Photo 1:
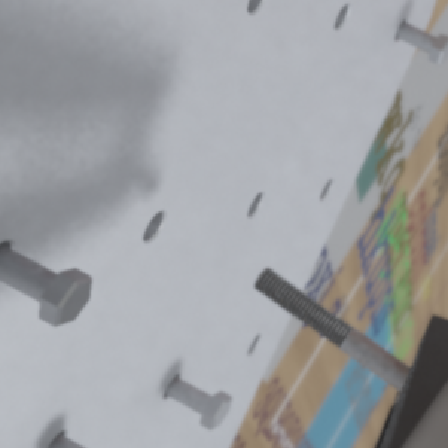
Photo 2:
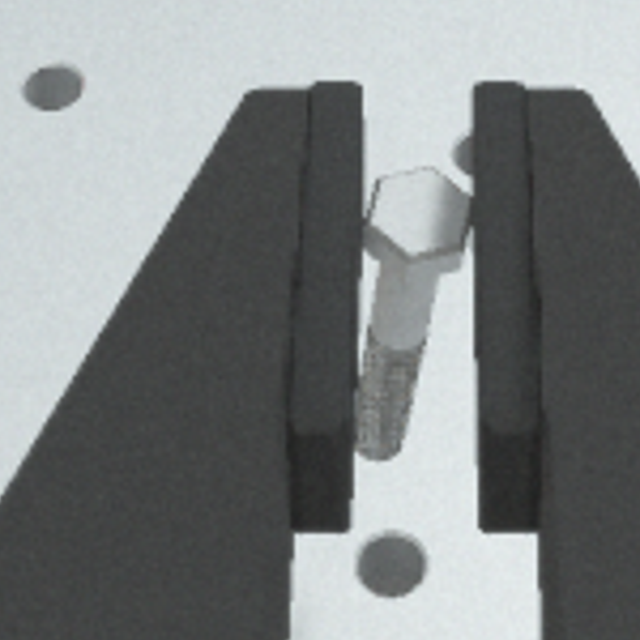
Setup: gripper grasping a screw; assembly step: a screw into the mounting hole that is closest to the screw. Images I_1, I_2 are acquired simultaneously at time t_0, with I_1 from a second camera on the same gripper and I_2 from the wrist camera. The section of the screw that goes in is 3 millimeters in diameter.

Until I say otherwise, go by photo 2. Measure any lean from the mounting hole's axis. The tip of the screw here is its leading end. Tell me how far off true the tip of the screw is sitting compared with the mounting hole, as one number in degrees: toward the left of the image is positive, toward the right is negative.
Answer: 6°

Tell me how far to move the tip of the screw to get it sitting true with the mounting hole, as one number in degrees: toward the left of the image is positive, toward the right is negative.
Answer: -6°

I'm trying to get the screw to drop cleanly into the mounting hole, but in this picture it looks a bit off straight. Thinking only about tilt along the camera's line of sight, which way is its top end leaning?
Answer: Toward the camera

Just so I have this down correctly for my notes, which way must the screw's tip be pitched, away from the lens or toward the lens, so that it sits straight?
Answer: Toward

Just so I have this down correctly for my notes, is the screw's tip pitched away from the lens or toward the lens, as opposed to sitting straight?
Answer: Away
